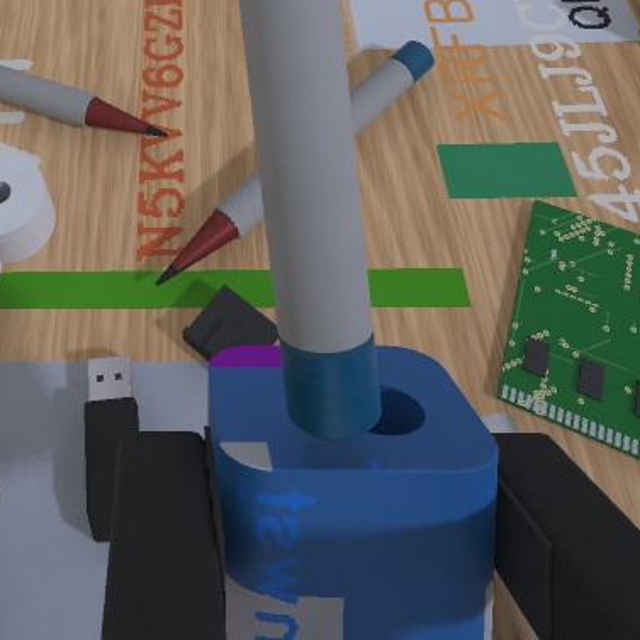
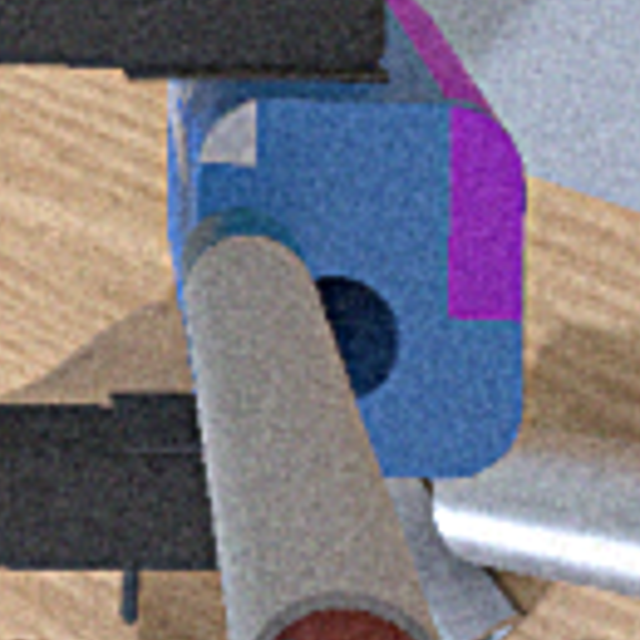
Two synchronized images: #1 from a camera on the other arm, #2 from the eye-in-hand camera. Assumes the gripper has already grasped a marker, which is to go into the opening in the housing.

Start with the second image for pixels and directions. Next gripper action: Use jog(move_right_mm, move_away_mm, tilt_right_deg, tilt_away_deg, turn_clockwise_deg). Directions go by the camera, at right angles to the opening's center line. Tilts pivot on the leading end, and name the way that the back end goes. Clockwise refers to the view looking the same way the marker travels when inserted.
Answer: jog(7.2, 11.6, 0, 7, 0)
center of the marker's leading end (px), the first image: x=334, y=414
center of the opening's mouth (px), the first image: x=378, y=408
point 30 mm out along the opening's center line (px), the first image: x=382, y=214
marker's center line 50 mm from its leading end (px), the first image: x=294, y=58
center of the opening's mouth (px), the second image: x=335, y=338
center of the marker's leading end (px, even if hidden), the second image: x=241, y=268
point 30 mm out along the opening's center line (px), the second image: x=382, y=476
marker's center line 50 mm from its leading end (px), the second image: x=281, y=429
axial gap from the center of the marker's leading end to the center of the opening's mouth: 5.3 mm
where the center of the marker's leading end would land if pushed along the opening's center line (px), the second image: x=237, y=248
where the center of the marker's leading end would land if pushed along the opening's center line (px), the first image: x=333, y=451

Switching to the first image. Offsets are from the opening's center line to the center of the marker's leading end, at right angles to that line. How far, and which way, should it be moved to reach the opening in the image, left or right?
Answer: 6.1 mm right

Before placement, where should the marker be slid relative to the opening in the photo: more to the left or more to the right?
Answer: It should be slid more to the right.
